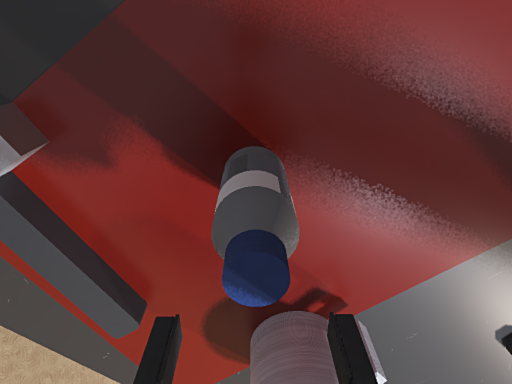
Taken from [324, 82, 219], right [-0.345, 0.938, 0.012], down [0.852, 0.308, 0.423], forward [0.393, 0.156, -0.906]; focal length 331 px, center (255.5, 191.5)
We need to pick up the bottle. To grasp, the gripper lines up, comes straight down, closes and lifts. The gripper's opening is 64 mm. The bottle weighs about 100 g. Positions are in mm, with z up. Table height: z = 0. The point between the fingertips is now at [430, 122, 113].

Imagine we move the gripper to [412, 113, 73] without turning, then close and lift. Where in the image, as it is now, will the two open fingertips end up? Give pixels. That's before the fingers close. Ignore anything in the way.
[188, 236] and [311, 234]

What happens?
It's held firmly, and lifts cleanly.

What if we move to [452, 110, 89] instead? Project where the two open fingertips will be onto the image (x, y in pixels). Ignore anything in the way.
[157, 313] and [279, 312]

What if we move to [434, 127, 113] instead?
[189, 334] and [333, 331]

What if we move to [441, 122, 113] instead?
[174, 343] and [317, 341]

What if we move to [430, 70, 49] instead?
[116, 217] and [225, 215]

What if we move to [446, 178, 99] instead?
[282, 352] and [405, 351]

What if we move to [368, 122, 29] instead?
[235, 140] and [343, 139]

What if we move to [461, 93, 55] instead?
[141, 274] and [244, 272]
